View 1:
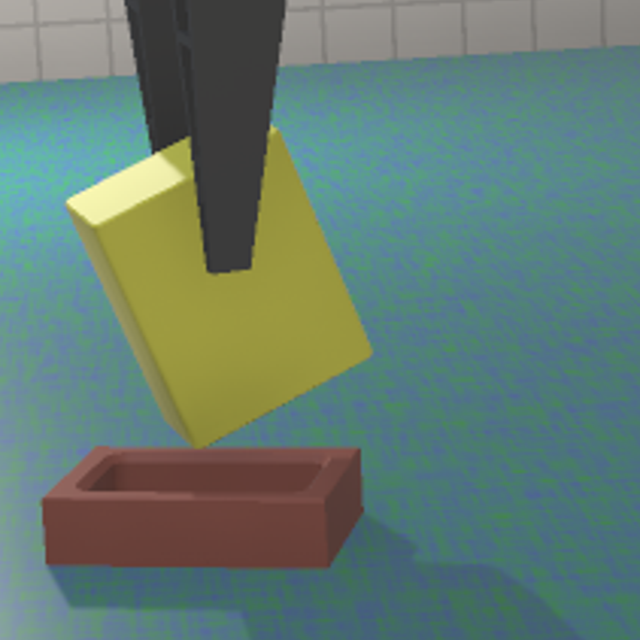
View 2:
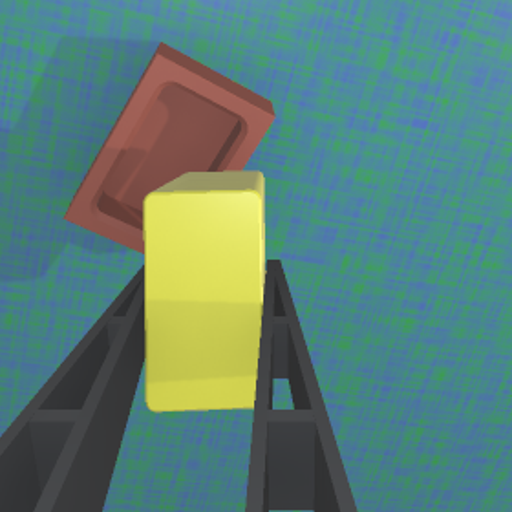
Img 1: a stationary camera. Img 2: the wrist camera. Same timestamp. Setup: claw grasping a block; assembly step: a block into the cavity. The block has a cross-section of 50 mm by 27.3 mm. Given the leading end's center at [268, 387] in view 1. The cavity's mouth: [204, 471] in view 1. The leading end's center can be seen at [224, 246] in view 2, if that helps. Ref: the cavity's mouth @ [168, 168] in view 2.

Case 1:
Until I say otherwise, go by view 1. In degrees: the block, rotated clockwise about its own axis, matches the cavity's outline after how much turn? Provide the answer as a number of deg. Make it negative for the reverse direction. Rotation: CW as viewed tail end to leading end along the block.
31
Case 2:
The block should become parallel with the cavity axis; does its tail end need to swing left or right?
right
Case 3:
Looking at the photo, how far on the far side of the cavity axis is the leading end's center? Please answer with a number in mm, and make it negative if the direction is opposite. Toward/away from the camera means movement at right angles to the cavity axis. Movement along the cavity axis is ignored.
23.8
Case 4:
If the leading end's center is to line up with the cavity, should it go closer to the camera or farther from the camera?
closer
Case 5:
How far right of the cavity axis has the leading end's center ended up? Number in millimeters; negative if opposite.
16.6
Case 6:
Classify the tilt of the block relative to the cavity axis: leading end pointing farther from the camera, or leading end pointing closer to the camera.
farther
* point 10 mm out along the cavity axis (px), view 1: [201, 431]
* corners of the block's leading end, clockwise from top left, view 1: [165, 418], [334, 327], [373, 355], [198, 451]
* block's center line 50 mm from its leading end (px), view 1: [190, 211]
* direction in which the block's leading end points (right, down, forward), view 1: [0.36, 0.84, 0.40]
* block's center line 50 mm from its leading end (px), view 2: [209, 286]
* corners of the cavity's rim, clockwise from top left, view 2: [166, 83], [246, 125], [170, 246], [92, 211]
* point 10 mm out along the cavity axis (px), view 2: [166, 182]
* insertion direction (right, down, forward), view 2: [-0.12, -0.32, 0.94]
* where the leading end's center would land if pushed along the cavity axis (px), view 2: [223, 225]
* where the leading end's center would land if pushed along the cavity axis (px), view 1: [271, 441]
